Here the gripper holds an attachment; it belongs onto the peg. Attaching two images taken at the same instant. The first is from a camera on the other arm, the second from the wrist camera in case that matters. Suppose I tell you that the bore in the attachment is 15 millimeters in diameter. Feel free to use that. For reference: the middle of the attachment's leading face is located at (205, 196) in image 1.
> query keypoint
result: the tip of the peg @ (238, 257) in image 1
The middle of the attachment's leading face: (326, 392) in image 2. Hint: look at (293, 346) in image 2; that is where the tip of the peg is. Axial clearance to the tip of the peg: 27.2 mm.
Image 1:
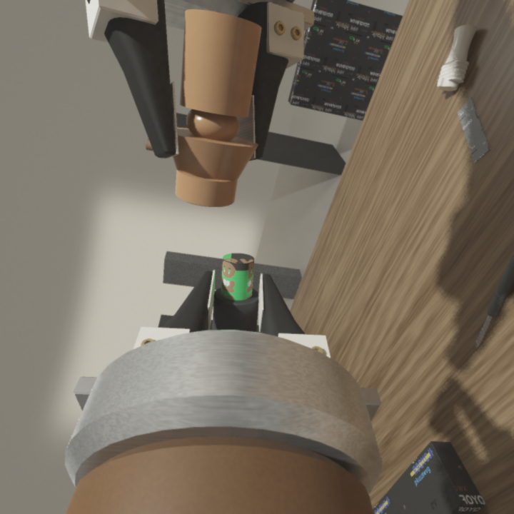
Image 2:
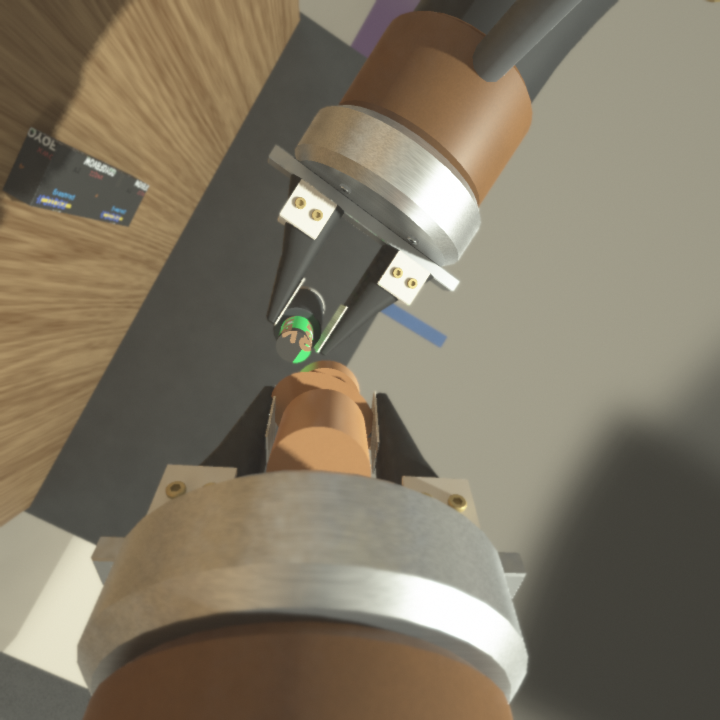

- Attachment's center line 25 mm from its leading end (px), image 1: (212, 134)
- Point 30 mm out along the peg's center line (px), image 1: (242, 191)
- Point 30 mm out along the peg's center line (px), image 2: (285, 380)
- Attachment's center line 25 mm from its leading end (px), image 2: (323, 417)
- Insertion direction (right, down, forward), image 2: [-0.03, -0.43, 0.90]
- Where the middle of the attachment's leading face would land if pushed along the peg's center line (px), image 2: (328, 360)
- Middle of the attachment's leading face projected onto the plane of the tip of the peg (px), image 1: (204, 258)
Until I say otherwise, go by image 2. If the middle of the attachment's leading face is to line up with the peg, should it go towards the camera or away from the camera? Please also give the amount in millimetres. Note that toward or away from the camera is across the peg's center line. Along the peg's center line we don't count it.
Towards, 4 mm
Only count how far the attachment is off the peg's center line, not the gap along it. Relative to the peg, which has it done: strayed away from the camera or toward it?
away
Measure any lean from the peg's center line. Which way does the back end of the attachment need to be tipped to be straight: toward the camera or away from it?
The back end needs to be tipped away from the camera.
